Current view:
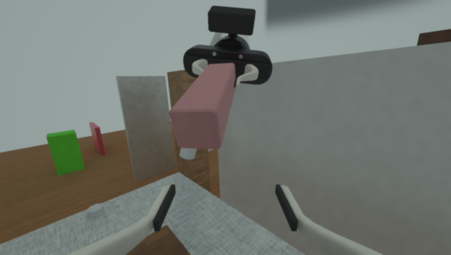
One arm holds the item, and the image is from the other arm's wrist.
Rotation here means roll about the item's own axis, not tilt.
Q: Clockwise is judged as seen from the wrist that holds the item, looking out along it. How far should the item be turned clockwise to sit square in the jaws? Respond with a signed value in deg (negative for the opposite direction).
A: -9
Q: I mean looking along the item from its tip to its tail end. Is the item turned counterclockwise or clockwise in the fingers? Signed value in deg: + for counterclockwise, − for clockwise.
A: 9
